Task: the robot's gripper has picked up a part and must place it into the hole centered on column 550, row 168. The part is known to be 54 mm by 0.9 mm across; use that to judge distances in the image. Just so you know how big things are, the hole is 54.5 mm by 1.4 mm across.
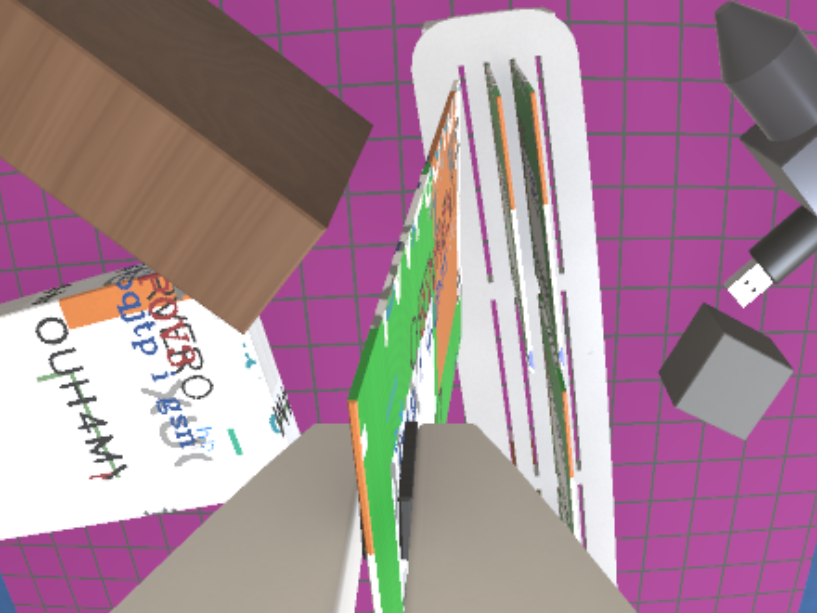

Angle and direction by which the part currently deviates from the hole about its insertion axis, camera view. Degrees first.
8° clockwise
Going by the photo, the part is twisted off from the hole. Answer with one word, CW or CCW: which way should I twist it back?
CCW
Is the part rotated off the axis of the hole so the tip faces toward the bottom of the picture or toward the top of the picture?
Up
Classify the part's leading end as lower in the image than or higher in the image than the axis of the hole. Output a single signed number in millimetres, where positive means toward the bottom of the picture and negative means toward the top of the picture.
-1.6
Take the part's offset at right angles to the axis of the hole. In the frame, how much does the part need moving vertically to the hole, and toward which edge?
1.6 mm, toward the bottom edge
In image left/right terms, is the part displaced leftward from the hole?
Yes
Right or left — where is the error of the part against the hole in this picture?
Left
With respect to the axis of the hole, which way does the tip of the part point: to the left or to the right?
Right
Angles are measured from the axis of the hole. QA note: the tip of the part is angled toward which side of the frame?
Right
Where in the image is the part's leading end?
(458, 216)
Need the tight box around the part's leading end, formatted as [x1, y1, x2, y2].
[454, 86, 461, 329]
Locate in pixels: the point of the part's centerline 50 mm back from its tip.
(420, 385)
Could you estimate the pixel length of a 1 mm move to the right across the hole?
4.2
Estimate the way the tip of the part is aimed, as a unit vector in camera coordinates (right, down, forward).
[0.11, -0.63, 0.77]
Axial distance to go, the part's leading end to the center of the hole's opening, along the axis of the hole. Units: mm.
Unclear from nearly end-on: roughly 30 to 51 mm. A look from the side would settle it.
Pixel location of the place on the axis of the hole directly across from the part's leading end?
(577, 225)
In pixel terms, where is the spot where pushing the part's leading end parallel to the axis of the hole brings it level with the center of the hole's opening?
(456, 160)
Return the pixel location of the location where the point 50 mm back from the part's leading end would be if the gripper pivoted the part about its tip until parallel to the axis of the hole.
(461, 325)
